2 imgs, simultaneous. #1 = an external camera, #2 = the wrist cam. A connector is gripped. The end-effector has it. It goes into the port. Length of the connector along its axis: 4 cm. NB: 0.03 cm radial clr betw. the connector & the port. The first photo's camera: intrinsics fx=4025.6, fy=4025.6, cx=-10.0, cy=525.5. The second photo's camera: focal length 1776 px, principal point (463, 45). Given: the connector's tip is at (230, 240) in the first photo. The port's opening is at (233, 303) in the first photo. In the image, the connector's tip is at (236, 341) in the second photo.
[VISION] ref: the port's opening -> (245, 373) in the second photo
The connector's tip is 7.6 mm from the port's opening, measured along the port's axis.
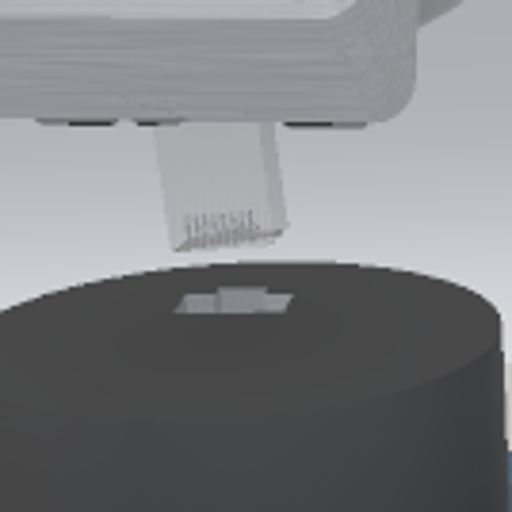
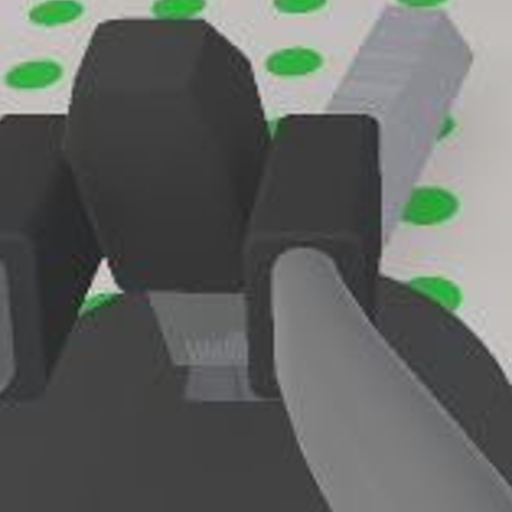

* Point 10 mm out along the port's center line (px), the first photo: (228, 215)
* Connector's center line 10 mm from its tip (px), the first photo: (217, 151)
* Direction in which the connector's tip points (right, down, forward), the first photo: [0.16, 0.94, 0.31]
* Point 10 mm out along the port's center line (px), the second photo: (232, 312)
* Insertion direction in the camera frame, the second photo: [0.05, 0.75, 0.65]
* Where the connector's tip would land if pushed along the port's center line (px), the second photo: (246, 388)
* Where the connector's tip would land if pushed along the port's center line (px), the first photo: (234, 308)

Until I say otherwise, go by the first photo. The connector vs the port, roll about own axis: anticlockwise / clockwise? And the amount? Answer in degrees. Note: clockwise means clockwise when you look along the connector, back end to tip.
Clockwise, 3.5°

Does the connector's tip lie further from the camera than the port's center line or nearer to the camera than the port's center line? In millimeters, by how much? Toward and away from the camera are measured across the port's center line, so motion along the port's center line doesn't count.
Nearer, 1.9 mm

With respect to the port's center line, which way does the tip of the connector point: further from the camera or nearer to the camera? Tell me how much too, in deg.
Nearer, 0.6°

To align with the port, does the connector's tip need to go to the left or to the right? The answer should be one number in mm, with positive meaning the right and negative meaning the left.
0.0

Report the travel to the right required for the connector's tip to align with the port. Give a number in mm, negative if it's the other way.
0.0
